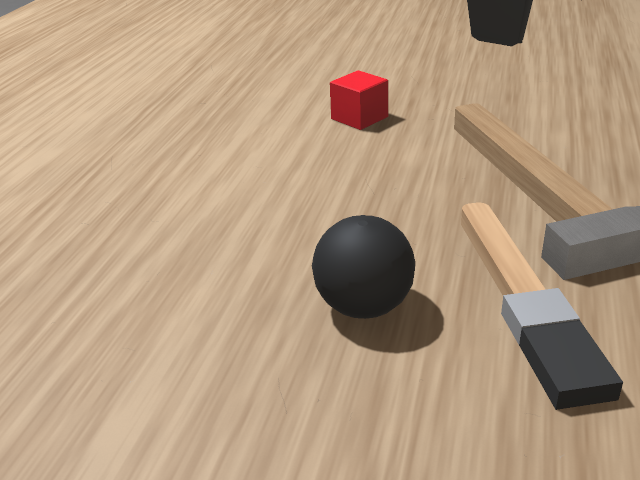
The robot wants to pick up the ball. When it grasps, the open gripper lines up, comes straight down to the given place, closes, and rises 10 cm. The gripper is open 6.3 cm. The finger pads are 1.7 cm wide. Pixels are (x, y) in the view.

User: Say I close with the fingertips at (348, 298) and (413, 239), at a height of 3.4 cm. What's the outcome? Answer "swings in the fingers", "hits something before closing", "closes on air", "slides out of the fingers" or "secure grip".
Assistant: secure grip
